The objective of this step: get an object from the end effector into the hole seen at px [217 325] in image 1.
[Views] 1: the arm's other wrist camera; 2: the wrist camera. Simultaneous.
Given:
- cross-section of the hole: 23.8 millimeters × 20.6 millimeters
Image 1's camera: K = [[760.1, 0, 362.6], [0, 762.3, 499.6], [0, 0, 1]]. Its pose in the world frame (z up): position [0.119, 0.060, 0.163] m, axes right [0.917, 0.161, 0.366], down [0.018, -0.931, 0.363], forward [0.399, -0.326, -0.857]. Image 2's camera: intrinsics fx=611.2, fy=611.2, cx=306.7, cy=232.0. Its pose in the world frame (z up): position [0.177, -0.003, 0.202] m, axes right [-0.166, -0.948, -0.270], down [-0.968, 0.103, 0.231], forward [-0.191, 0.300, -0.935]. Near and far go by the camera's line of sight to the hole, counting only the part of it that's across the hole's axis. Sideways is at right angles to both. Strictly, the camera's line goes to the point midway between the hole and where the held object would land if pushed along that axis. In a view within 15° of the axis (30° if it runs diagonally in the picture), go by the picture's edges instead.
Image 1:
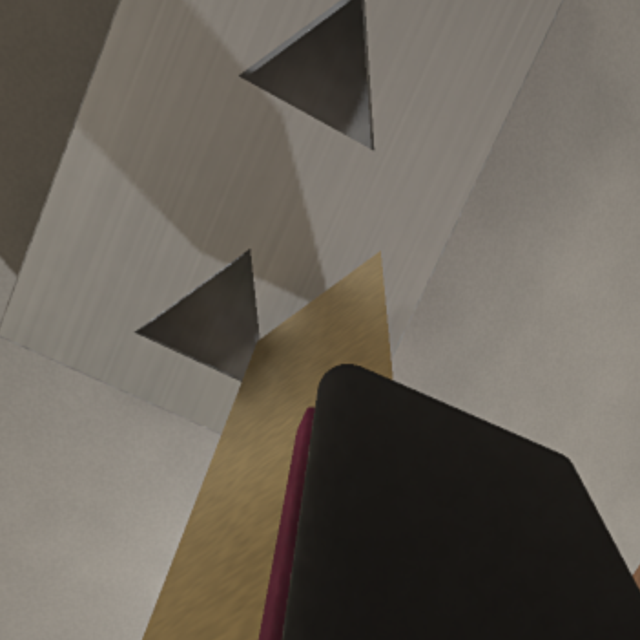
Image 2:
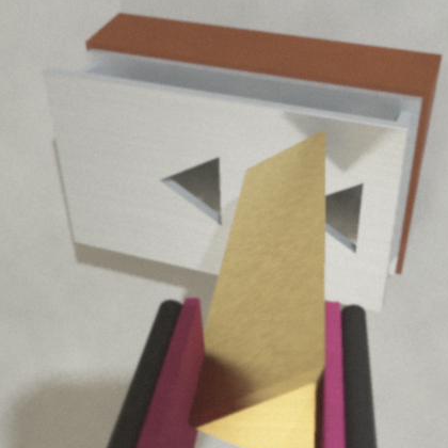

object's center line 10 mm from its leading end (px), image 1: [342, 351]
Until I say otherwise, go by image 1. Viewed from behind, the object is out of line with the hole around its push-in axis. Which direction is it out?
Counterclockwise
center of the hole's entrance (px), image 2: [336, 215]
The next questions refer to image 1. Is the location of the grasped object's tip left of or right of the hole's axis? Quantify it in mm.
right, 20.4 mm
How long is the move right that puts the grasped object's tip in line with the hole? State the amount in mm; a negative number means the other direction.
-20.4
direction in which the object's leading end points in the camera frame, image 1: [0.00, -0.49, 0.87]
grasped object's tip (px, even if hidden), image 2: [298, 168]
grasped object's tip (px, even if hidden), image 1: [343, 330]
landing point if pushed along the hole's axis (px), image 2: [311, 151]
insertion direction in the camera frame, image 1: [-0.11, -0.26, 0.96]
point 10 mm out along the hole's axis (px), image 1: [212, 328]
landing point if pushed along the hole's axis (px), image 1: [338, 327]
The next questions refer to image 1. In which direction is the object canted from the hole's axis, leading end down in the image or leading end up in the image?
up
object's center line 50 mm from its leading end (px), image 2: [288, 282]
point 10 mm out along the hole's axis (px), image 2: [327, 232]
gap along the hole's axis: 11.4 mm
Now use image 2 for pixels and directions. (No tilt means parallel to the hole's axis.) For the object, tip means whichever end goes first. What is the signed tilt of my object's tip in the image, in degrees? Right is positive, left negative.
-13.9°
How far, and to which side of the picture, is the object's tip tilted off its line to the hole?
13.9° to the left
